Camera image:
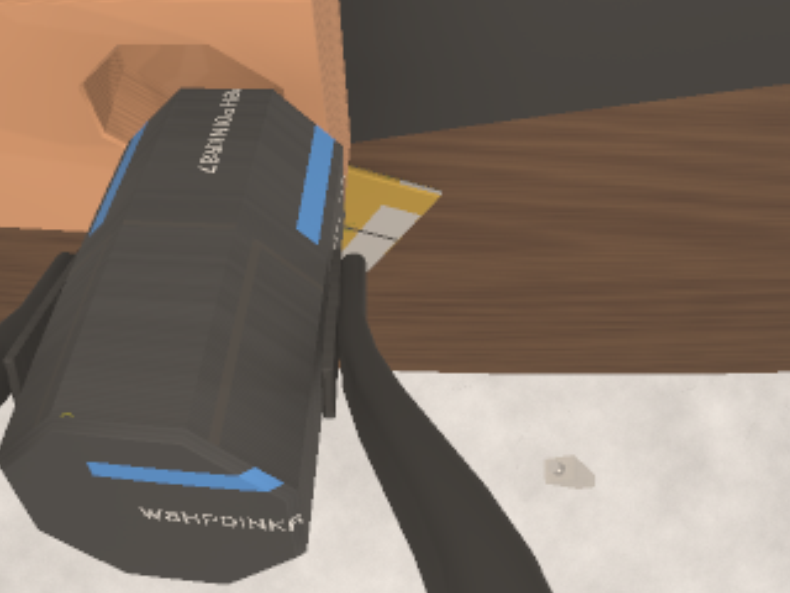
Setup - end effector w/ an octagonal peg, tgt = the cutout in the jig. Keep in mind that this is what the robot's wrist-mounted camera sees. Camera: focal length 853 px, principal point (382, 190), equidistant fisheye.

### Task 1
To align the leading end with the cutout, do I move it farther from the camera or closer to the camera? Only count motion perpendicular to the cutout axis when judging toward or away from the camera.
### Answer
Farther
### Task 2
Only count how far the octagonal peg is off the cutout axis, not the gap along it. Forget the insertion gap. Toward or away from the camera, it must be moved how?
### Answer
Away from the camera
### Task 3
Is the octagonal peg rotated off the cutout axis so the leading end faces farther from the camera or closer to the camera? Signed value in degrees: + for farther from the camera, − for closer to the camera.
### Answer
19
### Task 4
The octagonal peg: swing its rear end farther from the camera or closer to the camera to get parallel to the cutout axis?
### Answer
Farther
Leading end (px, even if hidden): (238, 175)
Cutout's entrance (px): (185, 113)
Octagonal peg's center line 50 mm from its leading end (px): (172, 422)
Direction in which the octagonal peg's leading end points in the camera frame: [0.04, -0.63, 0.78]
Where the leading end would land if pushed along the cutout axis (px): (249, 115)
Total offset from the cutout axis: 11 mm
